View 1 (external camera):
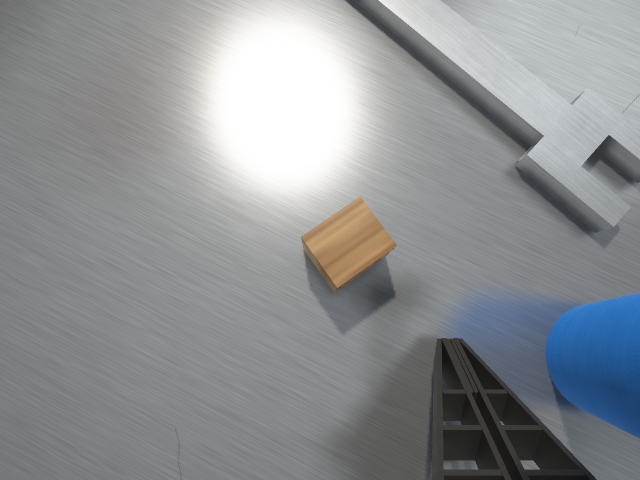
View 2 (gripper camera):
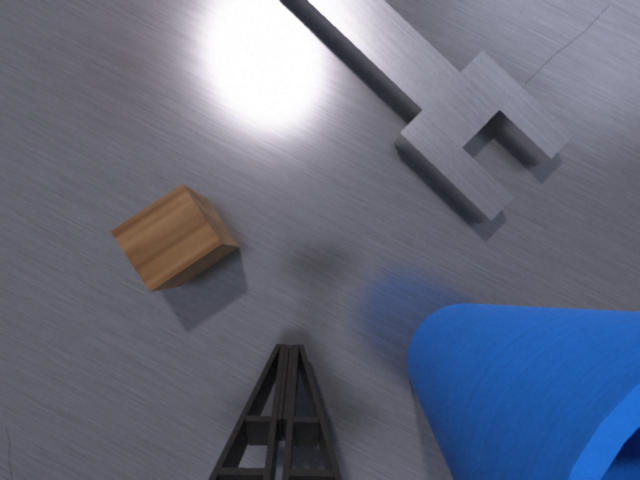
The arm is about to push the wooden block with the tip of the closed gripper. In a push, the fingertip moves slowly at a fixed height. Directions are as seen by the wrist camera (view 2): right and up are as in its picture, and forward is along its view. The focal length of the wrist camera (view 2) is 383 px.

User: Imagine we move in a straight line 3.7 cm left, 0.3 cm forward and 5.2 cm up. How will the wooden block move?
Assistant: It slides, and turns counterclockwise by about 40° (seen from above).
